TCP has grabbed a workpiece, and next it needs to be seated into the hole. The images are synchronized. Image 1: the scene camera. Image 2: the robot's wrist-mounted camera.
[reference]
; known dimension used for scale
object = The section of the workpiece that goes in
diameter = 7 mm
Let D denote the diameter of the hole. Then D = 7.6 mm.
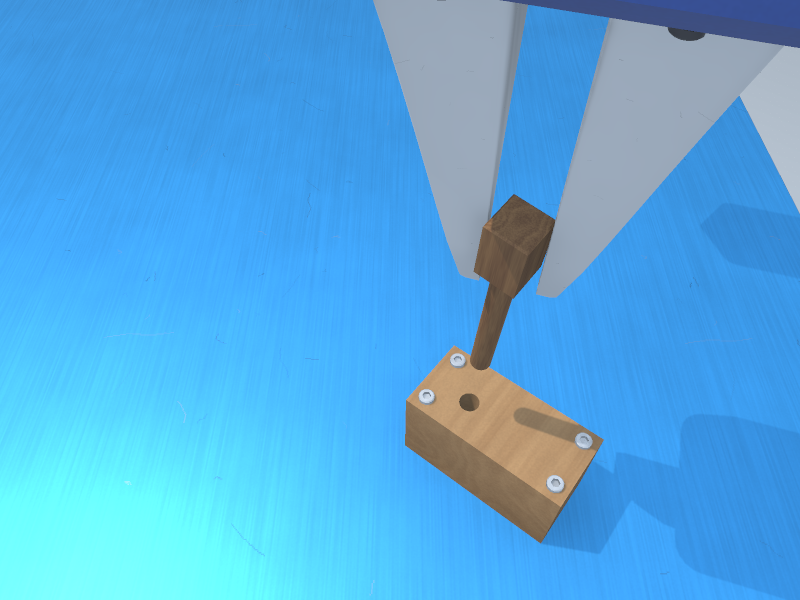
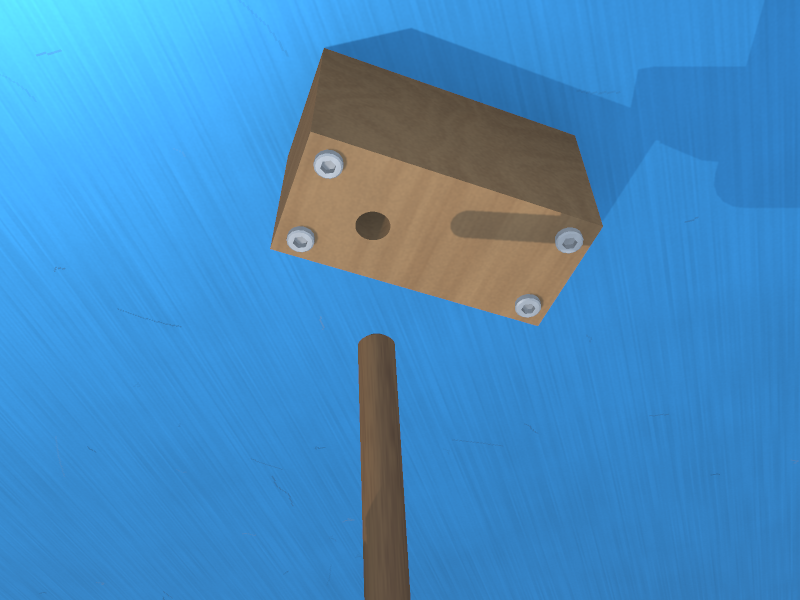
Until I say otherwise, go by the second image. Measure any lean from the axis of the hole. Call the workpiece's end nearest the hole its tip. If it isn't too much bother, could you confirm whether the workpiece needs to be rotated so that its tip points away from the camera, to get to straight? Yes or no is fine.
Yes
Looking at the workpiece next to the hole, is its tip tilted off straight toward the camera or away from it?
Its tip is tilted off toward the camera.
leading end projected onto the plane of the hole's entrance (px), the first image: (471, 409)
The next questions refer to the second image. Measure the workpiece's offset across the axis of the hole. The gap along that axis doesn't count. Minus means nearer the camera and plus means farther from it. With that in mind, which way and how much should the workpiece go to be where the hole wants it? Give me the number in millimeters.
-2.8 mm
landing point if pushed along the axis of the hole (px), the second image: (379, 236)
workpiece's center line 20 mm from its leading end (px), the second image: (380, 433)
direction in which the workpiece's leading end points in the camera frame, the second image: [-0.05, -0.76, 0.65]
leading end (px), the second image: (376, 342)
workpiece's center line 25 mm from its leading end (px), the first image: (490, 327)
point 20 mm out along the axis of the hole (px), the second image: (370, 285)
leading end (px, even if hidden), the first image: (480, 361)
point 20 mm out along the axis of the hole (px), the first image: (474, 374)
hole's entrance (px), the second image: (372, 226)
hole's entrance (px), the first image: (469, 402)
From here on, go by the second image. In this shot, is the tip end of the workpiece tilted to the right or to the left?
It's tilted to the left.
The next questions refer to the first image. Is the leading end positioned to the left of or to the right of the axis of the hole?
right
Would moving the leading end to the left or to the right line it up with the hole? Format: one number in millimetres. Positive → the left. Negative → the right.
1.1
